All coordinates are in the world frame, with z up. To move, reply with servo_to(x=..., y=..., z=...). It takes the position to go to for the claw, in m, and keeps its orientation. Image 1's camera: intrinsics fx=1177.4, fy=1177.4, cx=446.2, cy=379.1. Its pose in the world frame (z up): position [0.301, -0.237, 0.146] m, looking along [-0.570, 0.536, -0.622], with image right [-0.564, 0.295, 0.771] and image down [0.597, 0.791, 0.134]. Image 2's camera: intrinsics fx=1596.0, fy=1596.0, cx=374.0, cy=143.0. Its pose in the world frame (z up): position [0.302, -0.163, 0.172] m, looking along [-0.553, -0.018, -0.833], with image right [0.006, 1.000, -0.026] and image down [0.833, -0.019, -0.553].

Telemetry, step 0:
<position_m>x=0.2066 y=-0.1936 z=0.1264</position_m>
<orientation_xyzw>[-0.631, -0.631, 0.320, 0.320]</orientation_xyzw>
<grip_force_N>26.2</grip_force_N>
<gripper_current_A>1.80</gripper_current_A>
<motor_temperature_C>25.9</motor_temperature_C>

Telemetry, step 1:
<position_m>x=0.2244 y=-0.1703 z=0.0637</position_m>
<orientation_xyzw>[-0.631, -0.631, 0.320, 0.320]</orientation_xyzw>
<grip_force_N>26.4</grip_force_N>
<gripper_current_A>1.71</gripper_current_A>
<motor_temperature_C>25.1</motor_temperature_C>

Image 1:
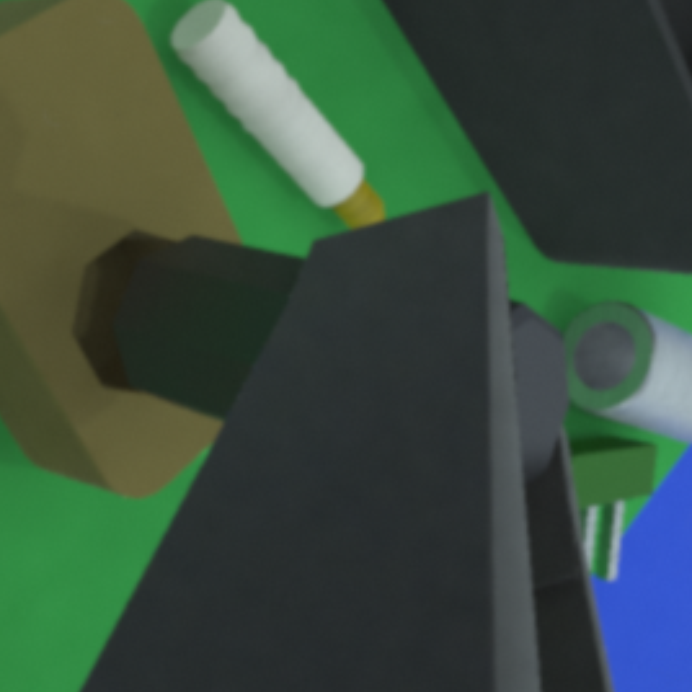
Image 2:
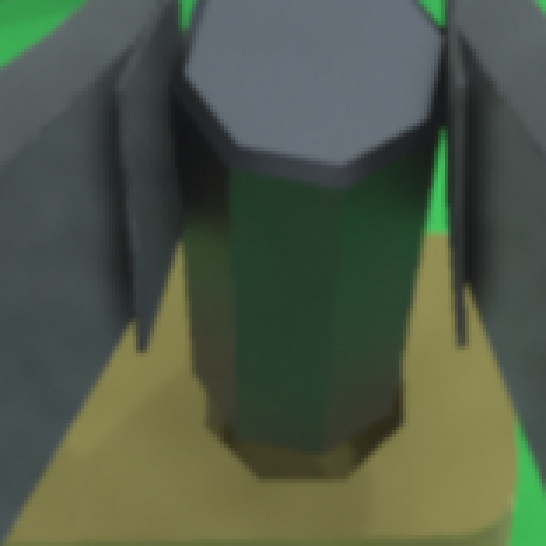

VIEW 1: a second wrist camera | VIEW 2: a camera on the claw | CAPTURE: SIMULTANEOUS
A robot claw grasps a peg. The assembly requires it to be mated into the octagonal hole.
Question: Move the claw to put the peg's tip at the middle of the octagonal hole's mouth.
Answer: servo_to(x=0.2243, y=-0.1703, z=0.0569)
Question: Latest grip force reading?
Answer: 26.4 N
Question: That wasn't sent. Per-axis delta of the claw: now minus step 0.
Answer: x=0.0178 y=0.0233 z=-0.0627
